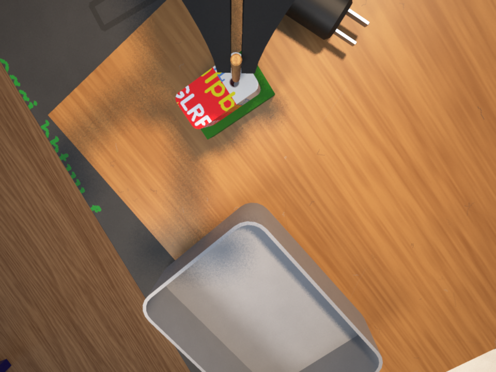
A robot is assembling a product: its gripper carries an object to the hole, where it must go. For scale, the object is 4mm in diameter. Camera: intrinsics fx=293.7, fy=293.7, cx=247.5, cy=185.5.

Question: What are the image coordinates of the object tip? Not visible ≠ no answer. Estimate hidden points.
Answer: (235, 78)
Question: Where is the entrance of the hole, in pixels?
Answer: (234, 82)
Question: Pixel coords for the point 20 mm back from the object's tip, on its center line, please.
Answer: (236, 72)
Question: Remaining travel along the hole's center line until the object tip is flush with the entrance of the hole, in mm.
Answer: Hard to tell when looking along the axis: roughly 0 to 12 mm. A side view would help.
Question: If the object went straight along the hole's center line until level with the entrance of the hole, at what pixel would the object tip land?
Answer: (236, 78)
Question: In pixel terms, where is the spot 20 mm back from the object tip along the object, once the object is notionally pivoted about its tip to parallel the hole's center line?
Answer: (230, 73)
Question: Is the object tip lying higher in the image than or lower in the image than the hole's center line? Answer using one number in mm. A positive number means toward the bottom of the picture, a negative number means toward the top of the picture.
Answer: -2
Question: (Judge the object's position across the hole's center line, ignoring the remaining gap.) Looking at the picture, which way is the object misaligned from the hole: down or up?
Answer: Up
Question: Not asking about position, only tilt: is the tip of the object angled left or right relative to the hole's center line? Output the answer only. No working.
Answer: Left
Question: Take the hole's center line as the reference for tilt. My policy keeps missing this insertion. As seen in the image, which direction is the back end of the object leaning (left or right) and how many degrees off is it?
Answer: Right, 7 degrees
